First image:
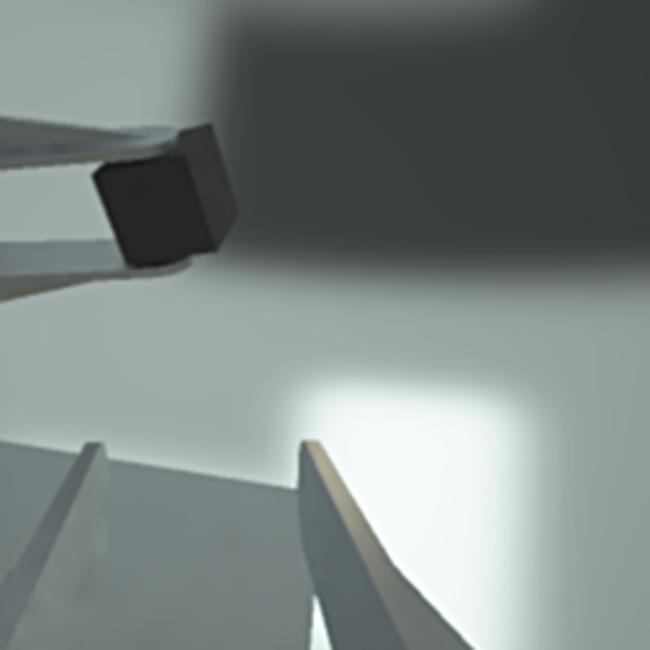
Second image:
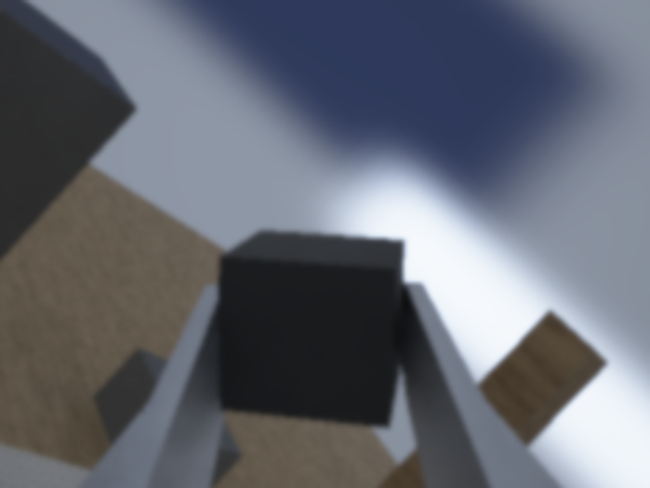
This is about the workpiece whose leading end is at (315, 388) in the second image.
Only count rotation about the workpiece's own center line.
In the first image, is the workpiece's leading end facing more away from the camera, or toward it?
toward

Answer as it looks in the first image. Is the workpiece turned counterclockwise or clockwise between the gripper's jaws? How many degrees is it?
9.8° counterclockwise

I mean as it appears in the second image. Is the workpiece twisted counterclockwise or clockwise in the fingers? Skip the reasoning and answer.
clockwise
